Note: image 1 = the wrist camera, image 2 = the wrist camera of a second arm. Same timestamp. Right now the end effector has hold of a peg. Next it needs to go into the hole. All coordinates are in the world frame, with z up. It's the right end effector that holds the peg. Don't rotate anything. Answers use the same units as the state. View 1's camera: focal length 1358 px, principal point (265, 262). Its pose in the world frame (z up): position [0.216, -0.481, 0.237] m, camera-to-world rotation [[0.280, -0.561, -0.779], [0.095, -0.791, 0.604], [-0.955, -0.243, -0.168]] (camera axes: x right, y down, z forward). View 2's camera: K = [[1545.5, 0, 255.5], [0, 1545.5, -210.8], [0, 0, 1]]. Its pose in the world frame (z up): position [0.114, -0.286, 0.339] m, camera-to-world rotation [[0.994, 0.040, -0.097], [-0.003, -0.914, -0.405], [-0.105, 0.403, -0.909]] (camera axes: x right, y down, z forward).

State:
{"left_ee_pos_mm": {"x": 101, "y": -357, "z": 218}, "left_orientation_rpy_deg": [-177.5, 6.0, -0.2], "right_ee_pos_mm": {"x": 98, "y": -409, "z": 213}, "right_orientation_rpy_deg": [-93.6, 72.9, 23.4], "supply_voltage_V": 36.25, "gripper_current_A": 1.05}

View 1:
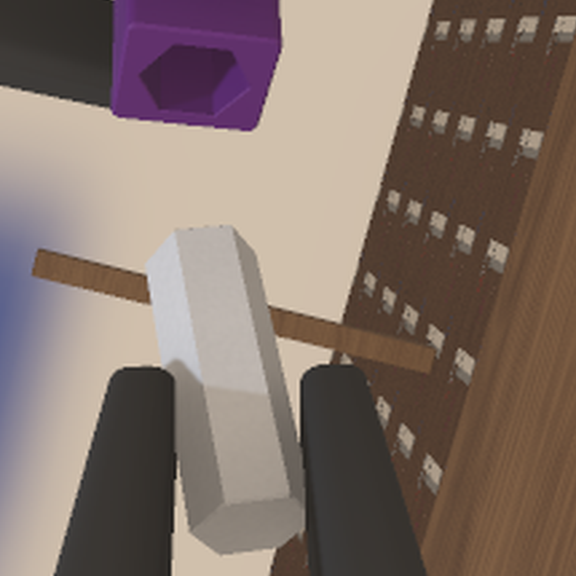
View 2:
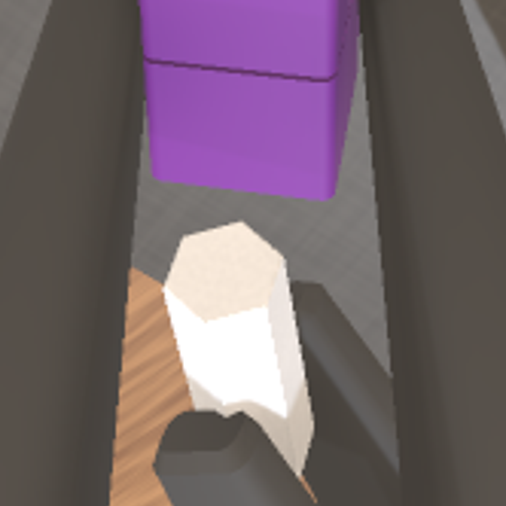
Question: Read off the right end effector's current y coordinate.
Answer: -409
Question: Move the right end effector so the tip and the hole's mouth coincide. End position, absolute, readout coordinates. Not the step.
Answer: {"x": 102, "y": -387, "z": 217}
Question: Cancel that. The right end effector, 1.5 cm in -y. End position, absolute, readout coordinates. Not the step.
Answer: {"x": 98, "y": -424, "z": 213}
